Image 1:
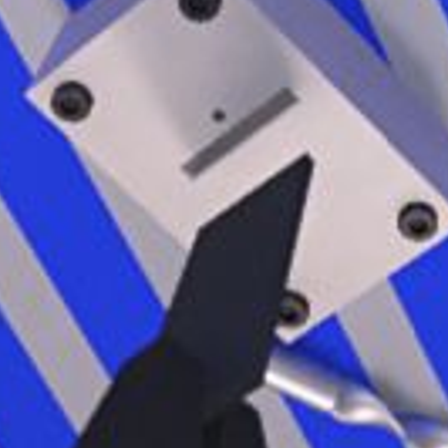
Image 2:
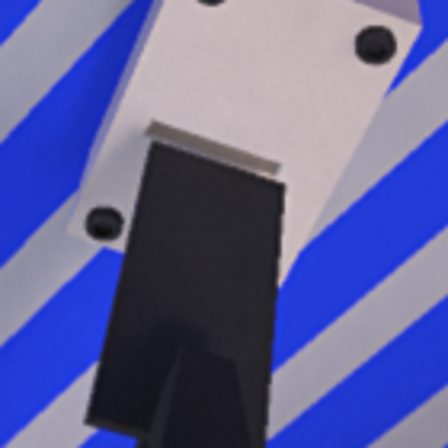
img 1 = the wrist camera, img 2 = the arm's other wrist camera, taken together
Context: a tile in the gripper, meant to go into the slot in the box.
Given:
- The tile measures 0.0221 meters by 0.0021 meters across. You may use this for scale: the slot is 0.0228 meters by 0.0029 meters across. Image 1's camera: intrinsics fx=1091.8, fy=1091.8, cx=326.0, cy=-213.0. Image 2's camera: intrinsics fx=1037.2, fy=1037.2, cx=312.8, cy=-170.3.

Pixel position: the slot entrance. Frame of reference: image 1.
[238, 135]
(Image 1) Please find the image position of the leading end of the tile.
[256, 194]
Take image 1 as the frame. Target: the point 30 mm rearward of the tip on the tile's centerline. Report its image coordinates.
[212, 338]
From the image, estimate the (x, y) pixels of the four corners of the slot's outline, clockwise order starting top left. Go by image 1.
[180, 168], [286, 88], [298, 101], [192, 179]
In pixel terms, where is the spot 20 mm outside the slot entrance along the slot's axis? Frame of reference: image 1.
[221, 220]
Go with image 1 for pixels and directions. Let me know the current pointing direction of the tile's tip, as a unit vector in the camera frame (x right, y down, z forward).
[0.12, -0.24, 0.96]
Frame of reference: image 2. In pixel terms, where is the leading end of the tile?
[217, 165]
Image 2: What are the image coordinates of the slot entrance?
[214, 150]
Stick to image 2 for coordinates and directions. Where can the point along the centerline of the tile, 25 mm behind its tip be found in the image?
[196, 306]
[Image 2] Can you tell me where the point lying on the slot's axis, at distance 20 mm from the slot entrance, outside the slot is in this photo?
[200, 240]
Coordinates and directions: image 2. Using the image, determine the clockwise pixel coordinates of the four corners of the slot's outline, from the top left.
[152, 121], [281, 166], [275, 178], [146, 134]
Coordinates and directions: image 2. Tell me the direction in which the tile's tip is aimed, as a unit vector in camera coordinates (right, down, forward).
[0.04, -0.47, 0.88]
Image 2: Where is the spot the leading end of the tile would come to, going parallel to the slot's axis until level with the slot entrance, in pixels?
[223, 126]
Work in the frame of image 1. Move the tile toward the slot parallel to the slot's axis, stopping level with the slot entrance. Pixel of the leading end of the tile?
[262, 155]
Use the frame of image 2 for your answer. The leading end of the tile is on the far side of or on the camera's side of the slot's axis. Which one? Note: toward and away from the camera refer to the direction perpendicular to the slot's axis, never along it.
Camera's side
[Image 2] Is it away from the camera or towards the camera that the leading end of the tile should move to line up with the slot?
Away
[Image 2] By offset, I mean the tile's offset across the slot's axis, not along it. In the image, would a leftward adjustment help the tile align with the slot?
Yes
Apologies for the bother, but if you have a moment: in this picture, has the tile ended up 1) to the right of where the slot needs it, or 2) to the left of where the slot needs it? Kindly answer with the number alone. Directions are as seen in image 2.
1
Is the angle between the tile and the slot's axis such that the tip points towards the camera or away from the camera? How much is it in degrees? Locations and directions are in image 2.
Towards, 6°
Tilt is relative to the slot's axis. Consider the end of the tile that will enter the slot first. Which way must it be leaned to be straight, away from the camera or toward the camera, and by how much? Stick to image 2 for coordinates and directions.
Away from the camera, 6°
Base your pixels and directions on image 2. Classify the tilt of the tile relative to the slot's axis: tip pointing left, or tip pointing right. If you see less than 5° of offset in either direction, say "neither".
neither
